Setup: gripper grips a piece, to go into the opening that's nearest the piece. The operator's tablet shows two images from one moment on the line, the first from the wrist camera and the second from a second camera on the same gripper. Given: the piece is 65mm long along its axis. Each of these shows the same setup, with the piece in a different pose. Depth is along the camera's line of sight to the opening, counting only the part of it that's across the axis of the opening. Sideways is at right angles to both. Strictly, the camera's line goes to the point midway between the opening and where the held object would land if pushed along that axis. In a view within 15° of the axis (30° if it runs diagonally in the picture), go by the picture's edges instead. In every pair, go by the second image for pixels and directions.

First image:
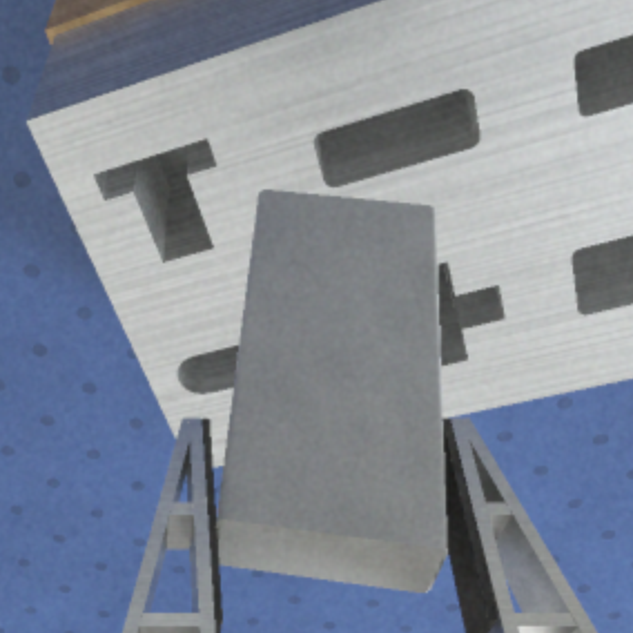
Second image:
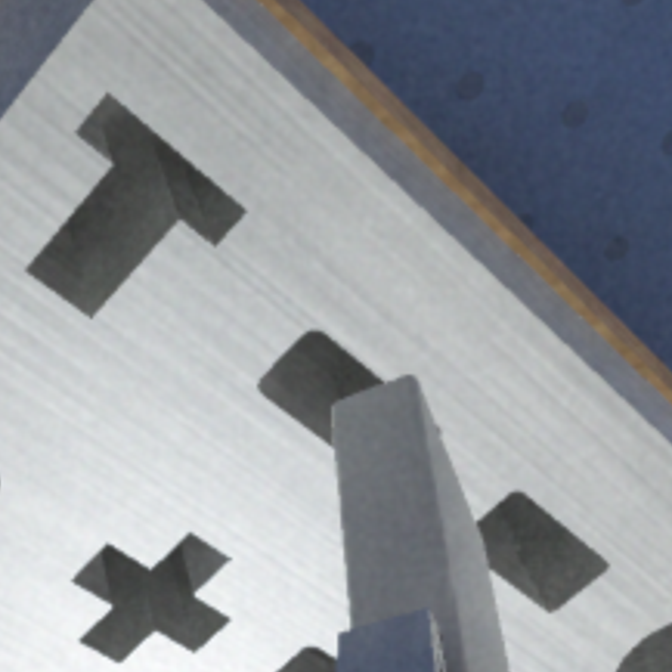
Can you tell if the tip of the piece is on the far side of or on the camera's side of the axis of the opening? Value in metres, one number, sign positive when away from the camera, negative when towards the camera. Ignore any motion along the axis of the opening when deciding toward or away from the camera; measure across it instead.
-0.0135

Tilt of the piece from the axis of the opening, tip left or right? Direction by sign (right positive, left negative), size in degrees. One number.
10

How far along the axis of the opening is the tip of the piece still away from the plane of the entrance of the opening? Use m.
0.0355 m

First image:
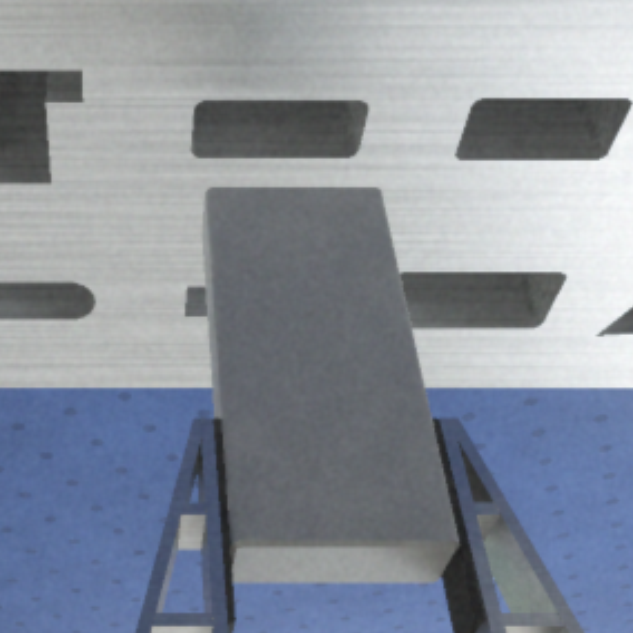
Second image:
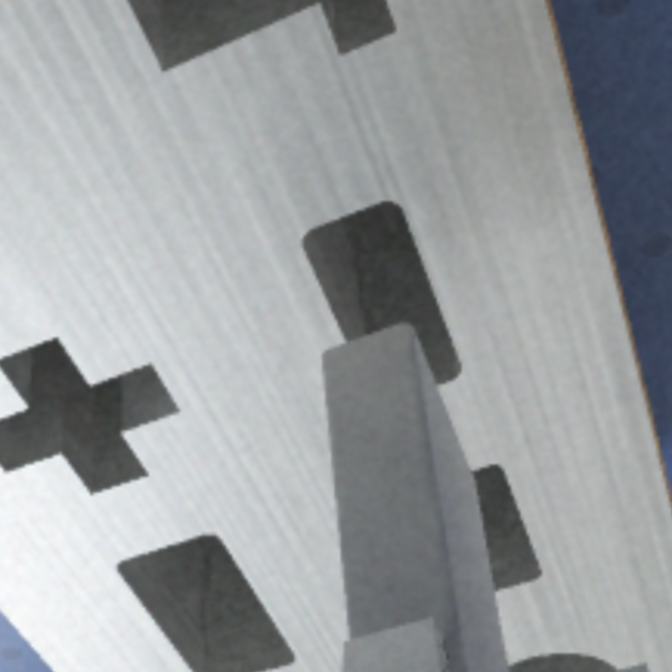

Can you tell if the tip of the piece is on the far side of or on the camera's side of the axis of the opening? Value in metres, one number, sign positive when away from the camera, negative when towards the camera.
0.0000

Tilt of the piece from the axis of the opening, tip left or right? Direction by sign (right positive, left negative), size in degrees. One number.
0

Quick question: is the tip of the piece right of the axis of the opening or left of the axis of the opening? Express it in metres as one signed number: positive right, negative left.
0.0000

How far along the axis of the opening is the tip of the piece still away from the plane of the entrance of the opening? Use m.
0.0200 m

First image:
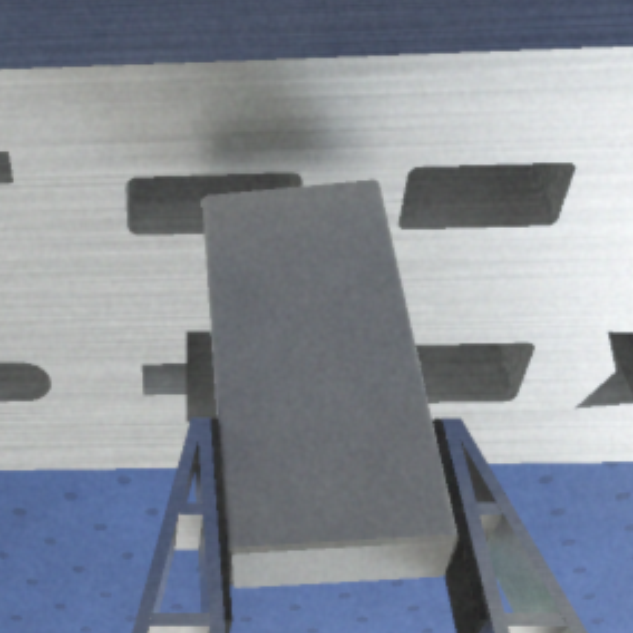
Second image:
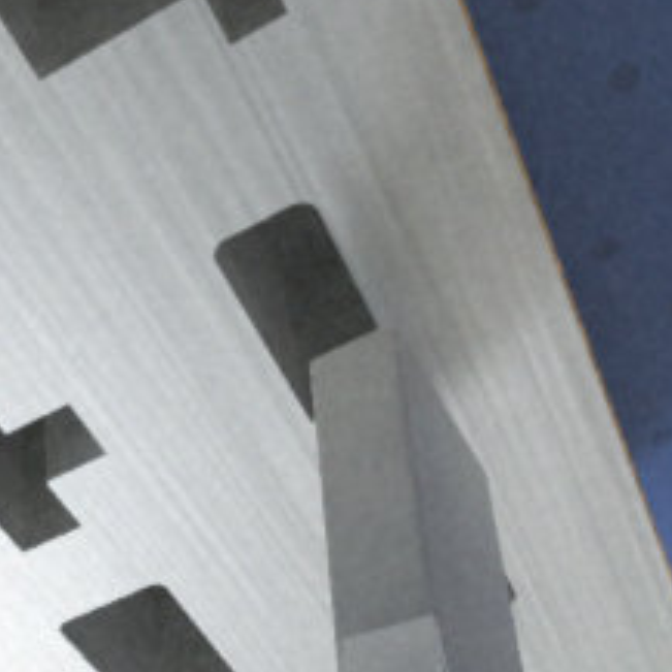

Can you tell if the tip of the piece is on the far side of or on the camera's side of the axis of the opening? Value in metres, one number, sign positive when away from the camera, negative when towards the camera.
0.0109

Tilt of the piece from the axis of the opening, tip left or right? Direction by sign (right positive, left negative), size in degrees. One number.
5

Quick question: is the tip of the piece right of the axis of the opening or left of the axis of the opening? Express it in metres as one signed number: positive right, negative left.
0.0071

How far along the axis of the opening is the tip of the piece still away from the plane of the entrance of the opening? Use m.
0.0081 m

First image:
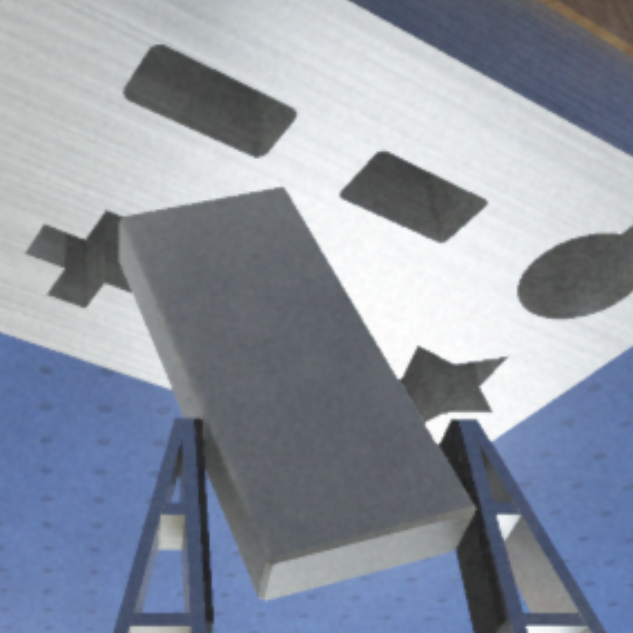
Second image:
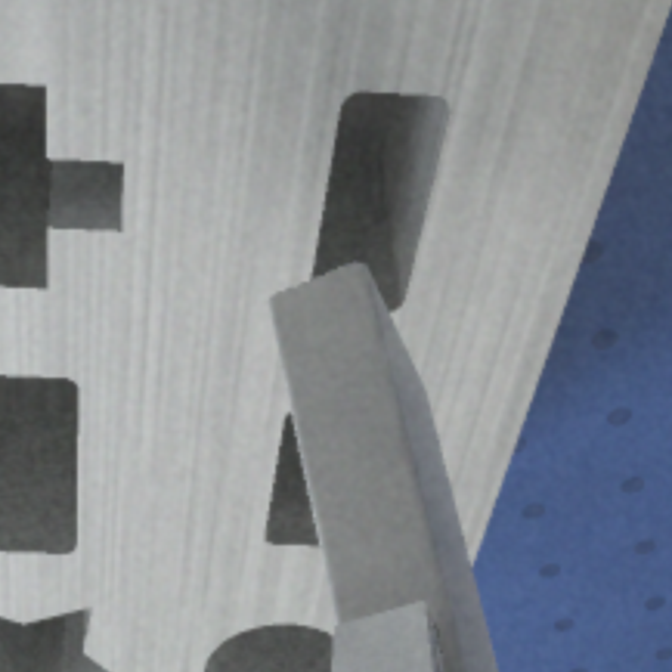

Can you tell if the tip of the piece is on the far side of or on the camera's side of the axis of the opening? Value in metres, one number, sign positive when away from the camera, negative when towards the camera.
-0.0017

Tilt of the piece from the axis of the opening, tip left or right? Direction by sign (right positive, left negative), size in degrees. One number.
-5

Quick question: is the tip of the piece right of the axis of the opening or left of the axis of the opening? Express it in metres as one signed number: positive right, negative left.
-0.0047

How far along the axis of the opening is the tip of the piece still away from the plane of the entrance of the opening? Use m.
0.0253 m
